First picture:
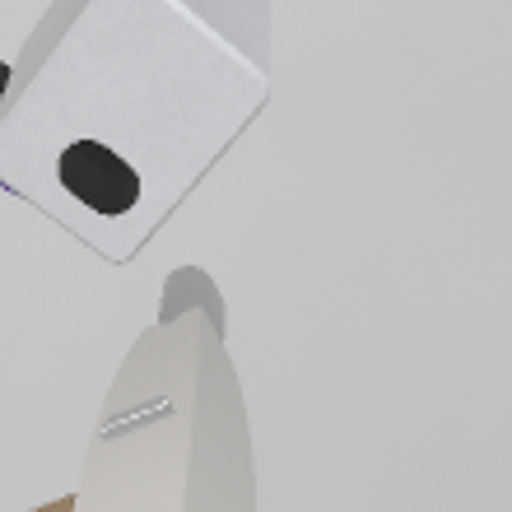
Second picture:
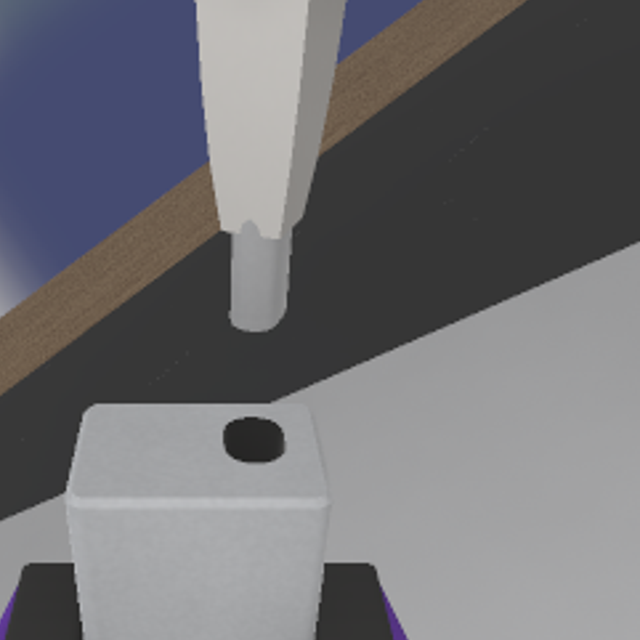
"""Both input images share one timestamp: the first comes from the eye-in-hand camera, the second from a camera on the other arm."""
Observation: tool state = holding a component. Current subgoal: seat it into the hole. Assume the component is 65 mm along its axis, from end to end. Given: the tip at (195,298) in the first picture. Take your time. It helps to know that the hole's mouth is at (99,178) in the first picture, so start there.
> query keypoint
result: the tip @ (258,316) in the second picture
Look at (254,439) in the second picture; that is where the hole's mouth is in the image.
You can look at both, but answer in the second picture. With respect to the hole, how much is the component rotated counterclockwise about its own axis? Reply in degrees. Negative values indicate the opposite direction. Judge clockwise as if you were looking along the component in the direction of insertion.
-24
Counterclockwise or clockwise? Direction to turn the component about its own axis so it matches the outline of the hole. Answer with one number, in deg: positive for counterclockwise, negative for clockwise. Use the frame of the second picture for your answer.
24
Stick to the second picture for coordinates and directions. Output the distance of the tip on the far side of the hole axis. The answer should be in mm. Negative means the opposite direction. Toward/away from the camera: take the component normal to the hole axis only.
13.4
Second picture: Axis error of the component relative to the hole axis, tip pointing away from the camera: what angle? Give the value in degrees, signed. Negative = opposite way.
1
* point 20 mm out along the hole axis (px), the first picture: (78,275)
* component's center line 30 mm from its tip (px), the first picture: (174,473)
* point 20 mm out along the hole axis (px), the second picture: (264,232)
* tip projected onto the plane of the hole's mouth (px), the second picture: (255,376)
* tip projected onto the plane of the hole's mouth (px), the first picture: (198,264)
